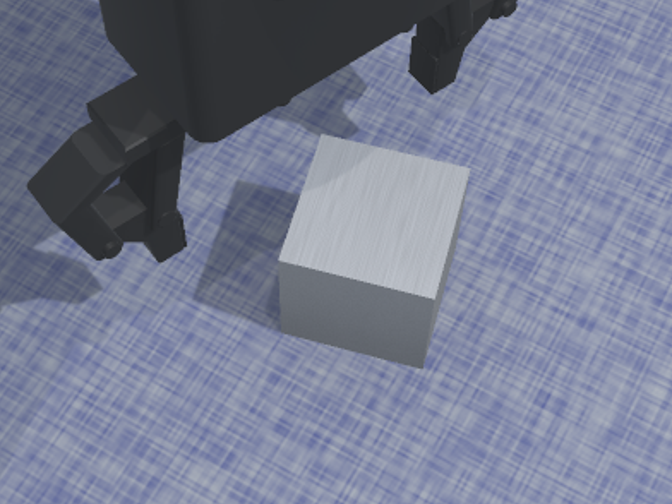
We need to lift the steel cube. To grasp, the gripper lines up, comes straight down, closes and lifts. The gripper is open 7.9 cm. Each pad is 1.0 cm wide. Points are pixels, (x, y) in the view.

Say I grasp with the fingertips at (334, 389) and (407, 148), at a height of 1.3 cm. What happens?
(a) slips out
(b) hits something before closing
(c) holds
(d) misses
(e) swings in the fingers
c
